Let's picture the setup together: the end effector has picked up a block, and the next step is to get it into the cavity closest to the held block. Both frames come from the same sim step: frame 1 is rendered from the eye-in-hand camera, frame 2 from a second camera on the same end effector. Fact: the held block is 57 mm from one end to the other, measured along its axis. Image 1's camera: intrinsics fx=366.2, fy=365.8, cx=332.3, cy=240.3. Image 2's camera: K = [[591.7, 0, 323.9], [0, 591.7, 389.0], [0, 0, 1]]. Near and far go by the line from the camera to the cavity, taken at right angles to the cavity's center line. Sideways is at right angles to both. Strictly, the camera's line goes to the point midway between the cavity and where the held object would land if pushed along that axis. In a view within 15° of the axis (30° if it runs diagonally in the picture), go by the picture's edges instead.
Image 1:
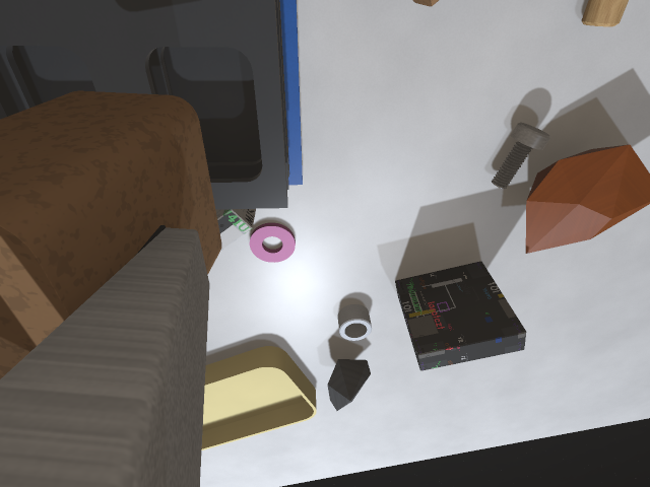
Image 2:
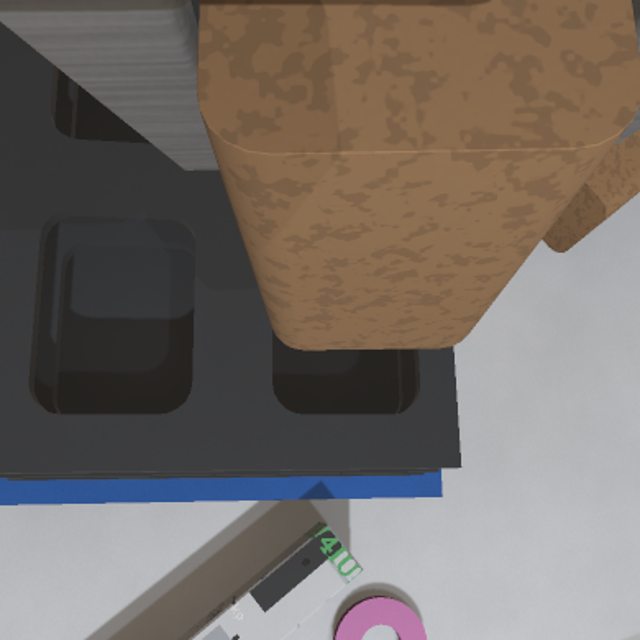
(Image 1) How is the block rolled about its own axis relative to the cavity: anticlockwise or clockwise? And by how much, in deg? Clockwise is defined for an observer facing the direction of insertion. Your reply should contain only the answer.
Clockwise, 1°
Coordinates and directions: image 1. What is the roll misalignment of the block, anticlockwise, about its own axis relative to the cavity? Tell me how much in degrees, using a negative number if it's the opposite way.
-1
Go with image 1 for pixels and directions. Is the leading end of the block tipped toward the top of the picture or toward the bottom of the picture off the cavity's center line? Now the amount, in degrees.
Down, 1°
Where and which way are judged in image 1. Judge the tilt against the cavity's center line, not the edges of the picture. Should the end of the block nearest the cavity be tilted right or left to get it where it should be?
left
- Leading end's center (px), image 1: (151, 184)
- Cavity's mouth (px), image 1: (209, 122)
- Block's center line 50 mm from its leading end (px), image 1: (16, 314)
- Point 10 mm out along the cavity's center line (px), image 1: (203, 130)
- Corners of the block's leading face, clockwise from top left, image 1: (56, 89), (194, 96), (224, 258), (119, 251)
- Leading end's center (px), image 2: (369, 213)
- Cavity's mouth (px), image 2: (345, 314)
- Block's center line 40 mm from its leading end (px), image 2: (390, 38)
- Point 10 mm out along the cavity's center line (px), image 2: (352, 301)
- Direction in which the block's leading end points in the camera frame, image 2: [0.01, 0.20, 0.98]
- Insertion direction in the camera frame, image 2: [-0.13, 0.20, 0.97]
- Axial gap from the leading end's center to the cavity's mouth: 0.0559 m
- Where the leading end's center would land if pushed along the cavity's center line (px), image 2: (327, 313)
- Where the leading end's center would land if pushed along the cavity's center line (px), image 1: (196, 121)
